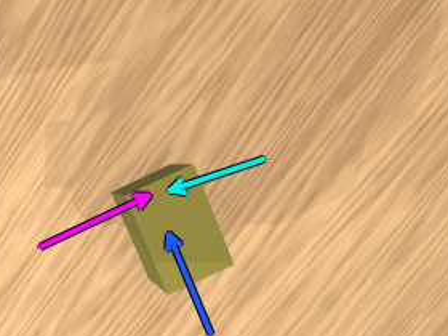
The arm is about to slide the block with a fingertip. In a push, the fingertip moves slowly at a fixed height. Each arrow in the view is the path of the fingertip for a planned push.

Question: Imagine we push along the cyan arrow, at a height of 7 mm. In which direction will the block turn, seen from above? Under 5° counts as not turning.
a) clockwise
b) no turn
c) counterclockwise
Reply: c

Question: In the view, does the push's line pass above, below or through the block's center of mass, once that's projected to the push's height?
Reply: Above it

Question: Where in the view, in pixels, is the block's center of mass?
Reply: [169, 226]

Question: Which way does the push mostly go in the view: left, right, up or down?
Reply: left

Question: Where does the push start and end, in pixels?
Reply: From [263, 159] to [170, 190]
